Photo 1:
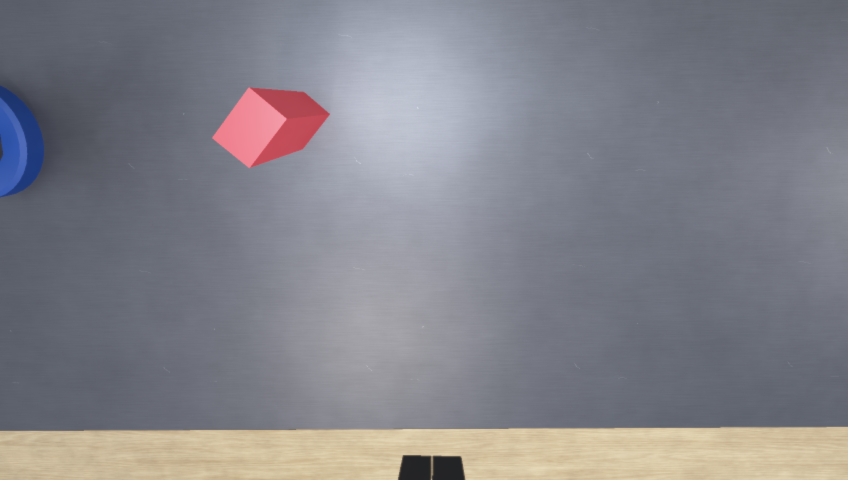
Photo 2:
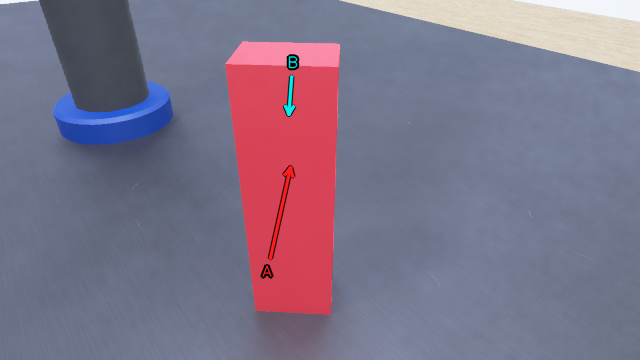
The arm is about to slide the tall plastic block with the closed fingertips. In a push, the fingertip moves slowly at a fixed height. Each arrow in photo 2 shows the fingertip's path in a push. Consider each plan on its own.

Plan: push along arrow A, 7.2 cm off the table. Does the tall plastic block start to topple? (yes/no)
yes

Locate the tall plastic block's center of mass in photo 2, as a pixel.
(292, 194)

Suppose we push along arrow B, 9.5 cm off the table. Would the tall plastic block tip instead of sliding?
Yes.
